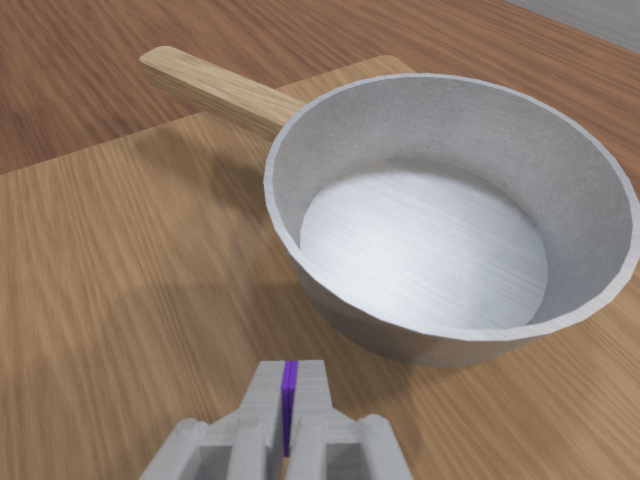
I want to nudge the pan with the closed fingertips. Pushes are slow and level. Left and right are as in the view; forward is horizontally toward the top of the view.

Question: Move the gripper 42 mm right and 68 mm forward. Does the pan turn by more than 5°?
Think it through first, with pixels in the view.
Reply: The push goes from [292, 392] to [395, 232].
In the view, it goes mostly up.
The center of mass is at [412, 214]. Projected to the push's height, it's at [416, 198].
The push's line passes through the center of mass.
Pushing up, through the center of mass, slides it with almost no turn.
Answer: No

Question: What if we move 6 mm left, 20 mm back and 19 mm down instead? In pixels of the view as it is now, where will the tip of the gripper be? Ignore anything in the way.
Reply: [277, 467]
